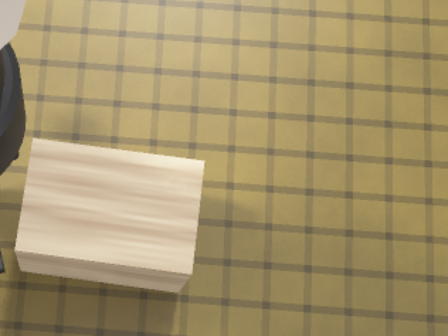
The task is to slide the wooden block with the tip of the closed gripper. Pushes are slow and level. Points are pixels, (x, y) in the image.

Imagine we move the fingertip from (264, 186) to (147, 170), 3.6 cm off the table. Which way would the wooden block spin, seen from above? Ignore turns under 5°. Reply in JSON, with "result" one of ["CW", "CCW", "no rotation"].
{"result": "CCW"}
